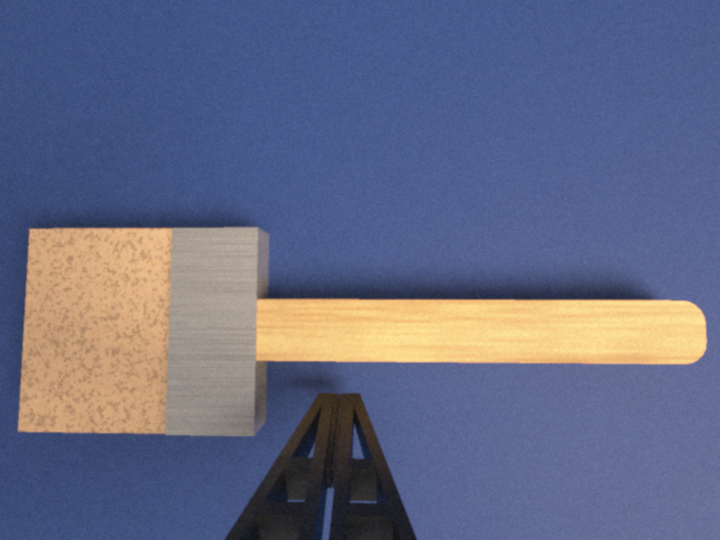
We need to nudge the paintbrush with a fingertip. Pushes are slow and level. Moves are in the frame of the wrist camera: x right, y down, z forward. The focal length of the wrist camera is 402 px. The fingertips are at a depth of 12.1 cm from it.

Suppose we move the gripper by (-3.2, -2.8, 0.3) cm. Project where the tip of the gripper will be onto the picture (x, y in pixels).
(238, 308)

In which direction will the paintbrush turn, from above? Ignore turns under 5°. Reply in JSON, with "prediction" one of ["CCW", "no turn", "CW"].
{"prediction": "no turn"}
